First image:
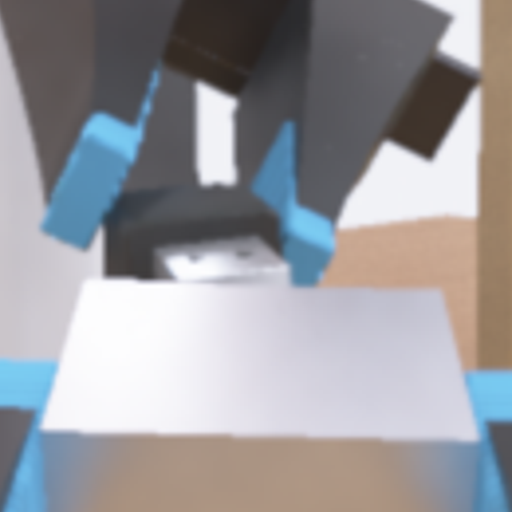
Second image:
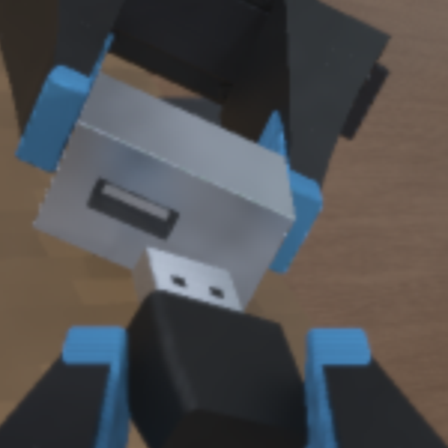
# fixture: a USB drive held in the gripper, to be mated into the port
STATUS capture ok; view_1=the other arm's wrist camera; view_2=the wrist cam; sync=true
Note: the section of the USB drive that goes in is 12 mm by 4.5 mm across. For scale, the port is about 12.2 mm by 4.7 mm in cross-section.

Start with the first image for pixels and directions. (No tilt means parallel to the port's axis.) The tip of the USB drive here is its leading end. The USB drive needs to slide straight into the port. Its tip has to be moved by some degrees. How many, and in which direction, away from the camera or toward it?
7 degrees, away from the camera.
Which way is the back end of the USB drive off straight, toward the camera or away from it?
Away from the camera, by 7°.
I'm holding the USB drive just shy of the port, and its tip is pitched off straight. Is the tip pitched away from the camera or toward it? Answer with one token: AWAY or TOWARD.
TOWARD
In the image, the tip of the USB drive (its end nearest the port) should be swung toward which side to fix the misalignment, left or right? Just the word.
left
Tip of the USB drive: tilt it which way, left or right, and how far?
17° to the left
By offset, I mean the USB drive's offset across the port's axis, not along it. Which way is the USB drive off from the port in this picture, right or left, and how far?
Left, 7.4 mm
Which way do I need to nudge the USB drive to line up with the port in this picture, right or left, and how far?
Right, 7.4 mm
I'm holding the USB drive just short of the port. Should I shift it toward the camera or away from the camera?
I should shift it away from the camera.
